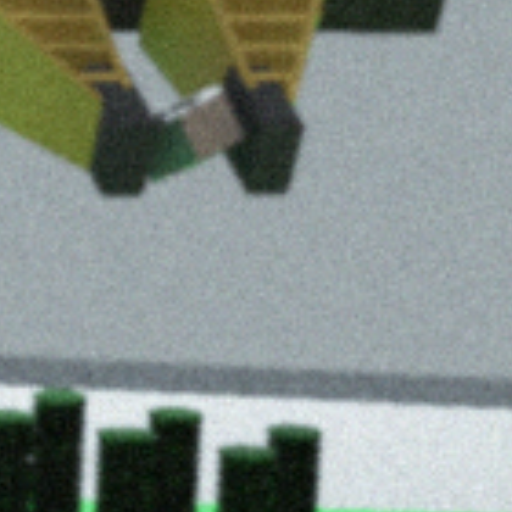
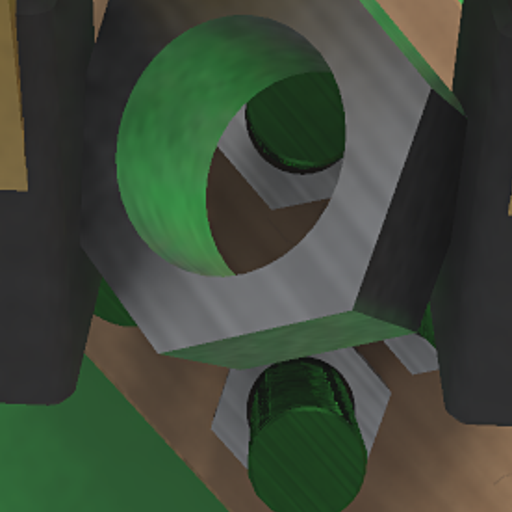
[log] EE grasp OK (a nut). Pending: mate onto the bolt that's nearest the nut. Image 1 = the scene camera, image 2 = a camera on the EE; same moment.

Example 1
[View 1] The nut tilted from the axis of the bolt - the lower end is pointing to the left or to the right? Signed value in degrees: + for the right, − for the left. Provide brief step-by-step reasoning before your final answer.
Lower end at [196, 159]
10 mm back along its center line: [169, 101]
If it were straight, that would be at [200, 95]
The difference has a component of 29.8 px to the left
At about 6.33 px/mm, that's 29.8 / 6.33 = 4.7 mm
Its upper end leans asin(4.7 / 10) = 28° that way, so its lower end points to the right
=> +28
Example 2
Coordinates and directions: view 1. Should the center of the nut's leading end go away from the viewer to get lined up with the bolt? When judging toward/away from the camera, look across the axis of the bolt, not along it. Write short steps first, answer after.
Lower end at [196, 159], bolt at [175, 411]
Gap along the axis ≈ 42.3 mm
Pushed straight on, it lands at [182, 419]
Its miss has a component of 7.9 px toward the viewer
Scale that way ≈ 1.29 px/mm
Offset = 7.9 / 1.29 = 6.1 mm
=> Yes
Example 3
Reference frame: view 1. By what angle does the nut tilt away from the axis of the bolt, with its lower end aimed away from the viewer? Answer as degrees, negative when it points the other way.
-1
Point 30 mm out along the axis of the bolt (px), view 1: [185, 229]
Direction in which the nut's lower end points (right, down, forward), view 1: [0.43, 0.87, 0.22]
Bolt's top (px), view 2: [310, 99]
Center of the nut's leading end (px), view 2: [306, 188]
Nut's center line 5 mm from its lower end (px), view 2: [261, 165]
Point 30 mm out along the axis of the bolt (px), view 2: [325, 71]
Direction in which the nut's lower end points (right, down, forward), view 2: [0.41, -0.03, 0.91]
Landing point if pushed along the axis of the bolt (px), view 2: [292, 183]
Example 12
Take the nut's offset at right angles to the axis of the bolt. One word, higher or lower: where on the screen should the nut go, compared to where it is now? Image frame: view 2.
higher
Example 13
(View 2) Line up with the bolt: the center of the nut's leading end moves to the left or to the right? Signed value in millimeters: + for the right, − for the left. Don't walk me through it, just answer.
+1.4
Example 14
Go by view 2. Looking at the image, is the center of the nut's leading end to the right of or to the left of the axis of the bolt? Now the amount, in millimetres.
1.4 mm left
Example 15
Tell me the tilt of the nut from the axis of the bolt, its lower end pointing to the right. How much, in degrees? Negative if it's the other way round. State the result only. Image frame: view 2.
+25
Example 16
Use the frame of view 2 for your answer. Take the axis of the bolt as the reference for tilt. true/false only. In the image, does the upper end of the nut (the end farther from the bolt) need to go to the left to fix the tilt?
false
